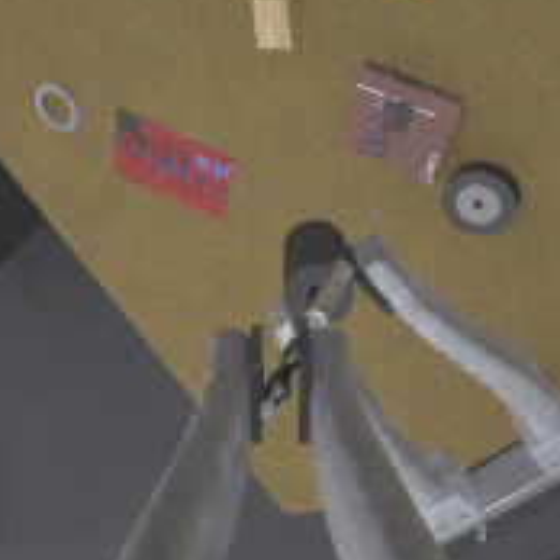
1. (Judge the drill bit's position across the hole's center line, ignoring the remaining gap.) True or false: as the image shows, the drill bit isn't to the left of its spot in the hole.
True

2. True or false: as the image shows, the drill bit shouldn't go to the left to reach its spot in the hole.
False

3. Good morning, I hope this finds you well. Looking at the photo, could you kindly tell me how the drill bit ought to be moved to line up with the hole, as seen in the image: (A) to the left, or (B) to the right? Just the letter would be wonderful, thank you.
A

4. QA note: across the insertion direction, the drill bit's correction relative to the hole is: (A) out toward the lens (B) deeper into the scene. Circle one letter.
B

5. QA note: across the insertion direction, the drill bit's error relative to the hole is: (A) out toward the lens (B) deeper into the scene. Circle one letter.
A

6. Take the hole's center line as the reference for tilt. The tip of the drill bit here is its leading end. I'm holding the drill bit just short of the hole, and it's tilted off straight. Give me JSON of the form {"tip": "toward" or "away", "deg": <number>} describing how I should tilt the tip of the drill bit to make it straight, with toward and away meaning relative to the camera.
{"tip": "toward", "deg": 2}

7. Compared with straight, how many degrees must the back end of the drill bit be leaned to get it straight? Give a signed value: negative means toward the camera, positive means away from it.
+2°

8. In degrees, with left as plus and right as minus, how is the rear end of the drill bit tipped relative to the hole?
+16°

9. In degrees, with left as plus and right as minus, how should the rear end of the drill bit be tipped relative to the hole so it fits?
-16°
